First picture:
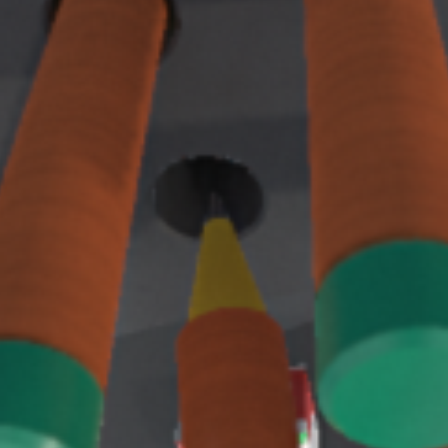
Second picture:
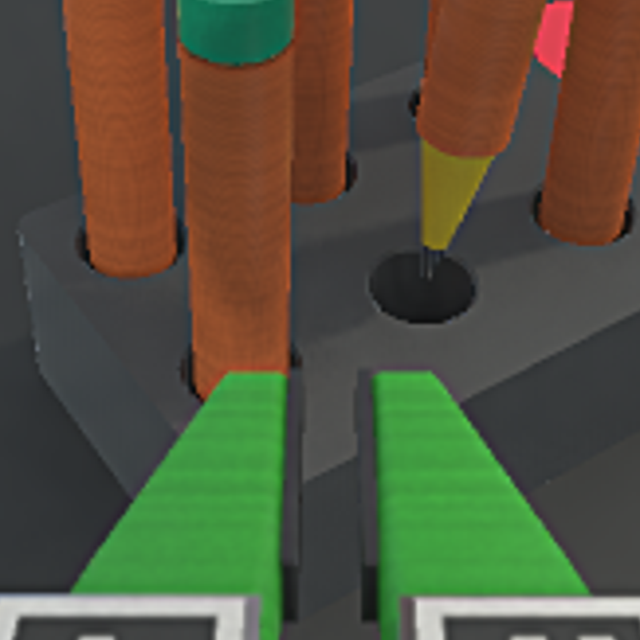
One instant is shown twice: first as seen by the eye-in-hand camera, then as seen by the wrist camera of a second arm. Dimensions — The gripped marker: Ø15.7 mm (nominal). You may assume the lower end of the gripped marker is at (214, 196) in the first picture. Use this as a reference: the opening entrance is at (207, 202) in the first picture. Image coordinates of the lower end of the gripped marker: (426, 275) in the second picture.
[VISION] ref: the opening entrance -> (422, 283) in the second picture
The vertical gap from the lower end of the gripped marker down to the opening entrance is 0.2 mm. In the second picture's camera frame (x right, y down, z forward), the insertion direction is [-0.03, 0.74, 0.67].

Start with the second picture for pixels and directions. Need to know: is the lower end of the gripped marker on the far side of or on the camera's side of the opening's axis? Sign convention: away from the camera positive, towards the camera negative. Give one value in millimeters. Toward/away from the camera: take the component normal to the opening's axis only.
1.9
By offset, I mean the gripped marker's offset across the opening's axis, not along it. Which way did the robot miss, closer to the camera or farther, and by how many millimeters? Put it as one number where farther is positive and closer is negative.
+1.9 mm
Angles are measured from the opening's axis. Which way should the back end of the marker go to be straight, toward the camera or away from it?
Toward the camera, by 3°.
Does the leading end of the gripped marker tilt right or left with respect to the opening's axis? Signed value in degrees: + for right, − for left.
-6
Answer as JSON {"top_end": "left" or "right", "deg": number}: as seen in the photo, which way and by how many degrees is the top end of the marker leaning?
{"top_end": "right", "deg": 6}
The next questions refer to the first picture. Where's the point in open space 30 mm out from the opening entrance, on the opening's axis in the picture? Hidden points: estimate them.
(196, 337)
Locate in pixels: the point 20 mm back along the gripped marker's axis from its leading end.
(223, 281)
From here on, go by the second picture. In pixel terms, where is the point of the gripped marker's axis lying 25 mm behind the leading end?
(453, 165)
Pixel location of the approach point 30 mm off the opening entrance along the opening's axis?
(434, 152)
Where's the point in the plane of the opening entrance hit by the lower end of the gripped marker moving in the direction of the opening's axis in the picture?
(426, 276)
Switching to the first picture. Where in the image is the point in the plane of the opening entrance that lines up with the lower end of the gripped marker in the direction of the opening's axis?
(214, 195)
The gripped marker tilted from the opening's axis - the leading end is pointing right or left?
Left
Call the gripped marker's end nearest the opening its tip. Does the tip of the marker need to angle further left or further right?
Further right
